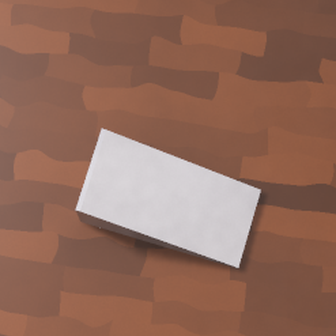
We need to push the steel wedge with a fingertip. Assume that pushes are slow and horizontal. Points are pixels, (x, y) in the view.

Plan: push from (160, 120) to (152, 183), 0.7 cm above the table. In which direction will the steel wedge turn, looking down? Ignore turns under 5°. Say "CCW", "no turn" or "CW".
no turn
